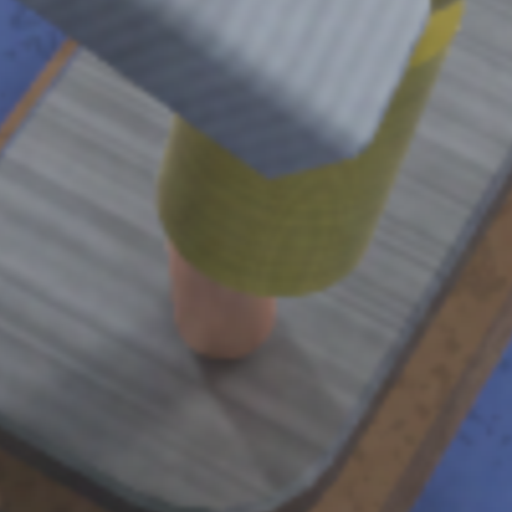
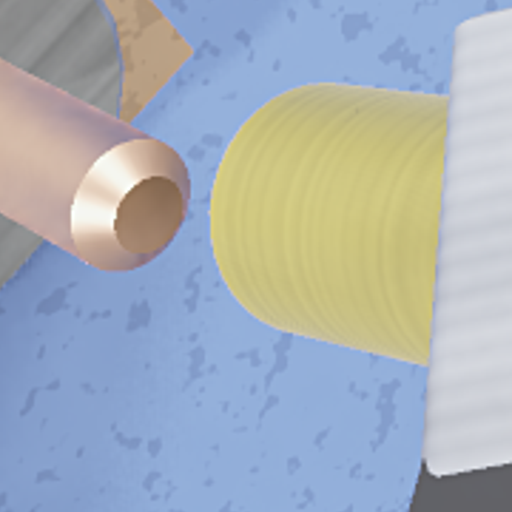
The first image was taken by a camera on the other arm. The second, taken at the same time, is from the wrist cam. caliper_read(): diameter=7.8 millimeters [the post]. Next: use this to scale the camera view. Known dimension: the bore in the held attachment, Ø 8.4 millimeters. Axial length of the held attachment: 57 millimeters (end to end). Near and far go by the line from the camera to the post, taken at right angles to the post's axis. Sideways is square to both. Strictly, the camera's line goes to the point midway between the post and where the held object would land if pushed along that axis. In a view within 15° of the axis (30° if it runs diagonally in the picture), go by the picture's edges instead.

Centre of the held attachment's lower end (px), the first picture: (264, 208)
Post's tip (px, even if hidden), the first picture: (217, 168)
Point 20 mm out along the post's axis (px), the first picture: (210, 5)
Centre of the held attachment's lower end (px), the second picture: (318, 208)
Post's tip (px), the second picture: (149, 215)
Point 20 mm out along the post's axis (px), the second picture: (378, 340)
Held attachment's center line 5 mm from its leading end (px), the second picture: (368, 217)
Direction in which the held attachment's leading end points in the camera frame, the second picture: [-0.67, -0.03, 0.74]
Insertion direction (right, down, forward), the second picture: [-0.73, -0.26, 0.63]
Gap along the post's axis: 6 mm
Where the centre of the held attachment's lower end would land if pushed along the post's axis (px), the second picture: (252, 174)
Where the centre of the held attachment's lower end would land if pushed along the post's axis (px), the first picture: (264, 251)

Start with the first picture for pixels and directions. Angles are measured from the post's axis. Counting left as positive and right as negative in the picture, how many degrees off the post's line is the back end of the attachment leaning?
-12°

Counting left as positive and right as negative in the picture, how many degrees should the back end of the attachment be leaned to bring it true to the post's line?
12°

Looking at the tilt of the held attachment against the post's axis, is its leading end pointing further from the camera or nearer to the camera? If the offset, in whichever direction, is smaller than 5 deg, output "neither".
Nearer

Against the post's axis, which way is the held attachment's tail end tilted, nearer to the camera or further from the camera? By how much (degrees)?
Further, 9 deg

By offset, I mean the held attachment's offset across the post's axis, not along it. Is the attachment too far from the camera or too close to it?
Too close to the camera, by 6 mm.
